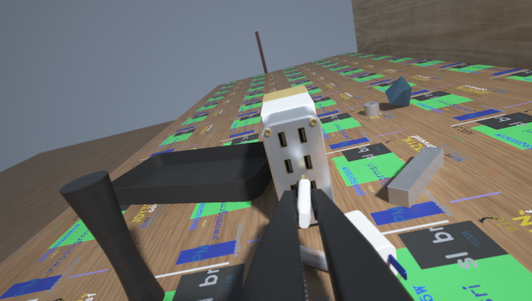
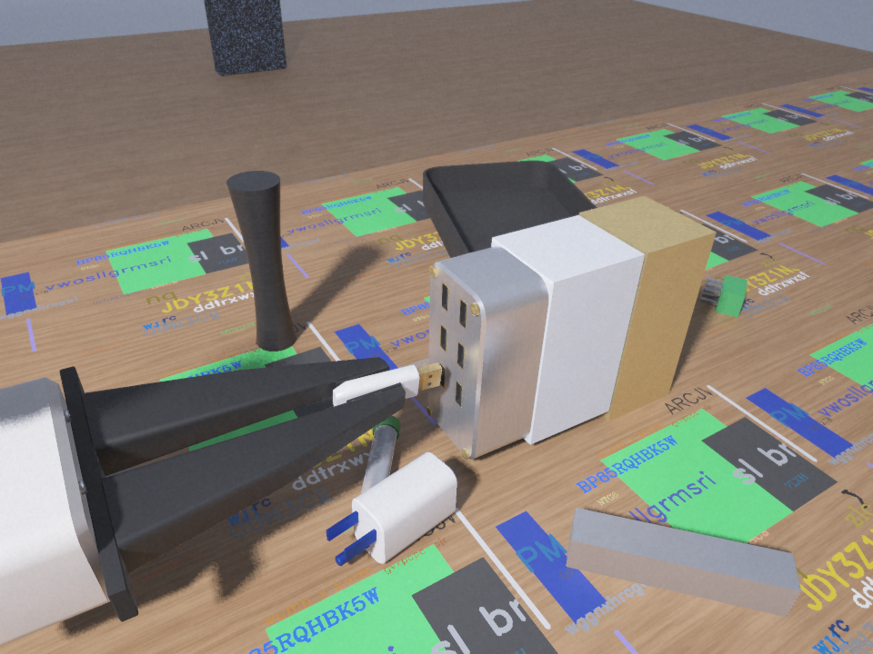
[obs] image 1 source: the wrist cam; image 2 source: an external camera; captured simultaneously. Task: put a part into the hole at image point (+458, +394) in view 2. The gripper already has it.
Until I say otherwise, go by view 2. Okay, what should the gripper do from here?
Tilt the part's back end 5° down in the image and 4° toward the camera, pivoting on its leading end. Roll it 9° counterclockwise, as seen from its back end. Shift the part 12.1 mm down in the image and 4.2 mm away from the camera. Then slide it straight in.
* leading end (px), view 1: [304, 181]
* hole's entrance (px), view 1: [313, 187]
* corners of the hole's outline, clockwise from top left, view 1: [308, 181], [314, 180], [317, 193], [311, 194]
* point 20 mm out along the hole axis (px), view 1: [316, 200]
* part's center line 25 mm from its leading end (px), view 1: [304, 198]
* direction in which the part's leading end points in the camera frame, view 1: [0.14, -0.38, 0.91]
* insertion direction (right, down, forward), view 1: [0.03, -0.37, 0.93]
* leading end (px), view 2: [439, 374]
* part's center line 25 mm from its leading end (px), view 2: [389, 386]
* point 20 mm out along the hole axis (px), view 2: [422, 407]
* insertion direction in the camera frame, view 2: [0.87, -0.27, 0.42]
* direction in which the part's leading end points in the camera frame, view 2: [0.92, -0.21, 0.34]
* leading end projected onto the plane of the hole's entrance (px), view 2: [453, 369]
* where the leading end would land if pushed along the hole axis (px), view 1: [304, 176]
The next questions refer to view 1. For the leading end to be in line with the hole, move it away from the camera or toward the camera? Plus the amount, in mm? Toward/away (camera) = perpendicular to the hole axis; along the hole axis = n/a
away, 11.6 mm
